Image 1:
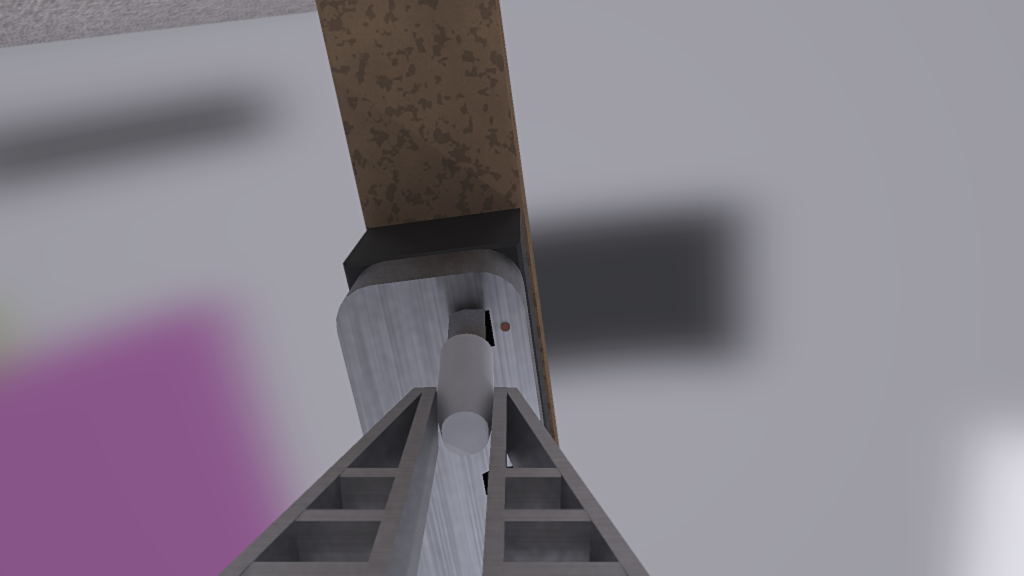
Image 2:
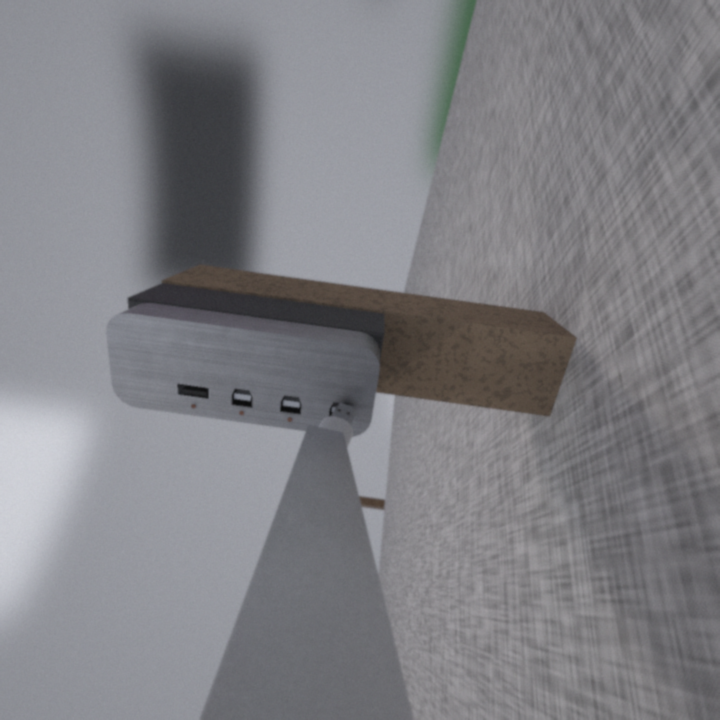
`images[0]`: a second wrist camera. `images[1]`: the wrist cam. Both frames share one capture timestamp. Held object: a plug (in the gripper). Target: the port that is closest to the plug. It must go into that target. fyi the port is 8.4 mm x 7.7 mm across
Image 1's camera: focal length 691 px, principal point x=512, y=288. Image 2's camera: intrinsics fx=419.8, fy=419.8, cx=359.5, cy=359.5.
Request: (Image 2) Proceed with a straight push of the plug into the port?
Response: No. Swing the plug's tail end 8° right and 2° to the near side, pivoting on its tip. Turn it 8° counterclockwise, as seen from its tail end. Shift the plug 2.0 mm left and 1.1 mm to the far side. Then guide it straight in.
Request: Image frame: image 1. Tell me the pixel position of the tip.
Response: x=467, y=325
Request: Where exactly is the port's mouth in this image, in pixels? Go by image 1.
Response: x=474, y=330
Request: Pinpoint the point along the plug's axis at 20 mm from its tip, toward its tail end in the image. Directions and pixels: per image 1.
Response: x=466, y=384
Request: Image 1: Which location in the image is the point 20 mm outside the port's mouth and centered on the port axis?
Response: x=467, y=375
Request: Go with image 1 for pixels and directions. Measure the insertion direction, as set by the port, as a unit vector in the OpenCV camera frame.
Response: [0.01, -0.36, 0.93]
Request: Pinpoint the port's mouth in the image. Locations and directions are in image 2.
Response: x=339, y=411
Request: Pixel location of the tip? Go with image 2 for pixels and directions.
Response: x=344, y=412
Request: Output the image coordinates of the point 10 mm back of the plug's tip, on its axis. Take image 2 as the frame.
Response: x=338, y=425
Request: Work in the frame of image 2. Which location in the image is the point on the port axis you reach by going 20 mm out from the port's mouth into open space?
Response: x=334, y=439
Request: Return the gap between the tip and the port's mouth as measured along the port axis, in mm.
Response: 1.7
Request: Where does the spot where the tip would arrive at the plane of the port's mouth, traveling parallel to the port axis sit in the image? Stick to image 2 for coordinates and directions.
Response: x=345, y=410
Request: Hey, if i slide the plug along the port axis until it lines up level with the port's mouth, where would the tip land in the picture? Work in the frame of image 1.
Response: x=468, y=322
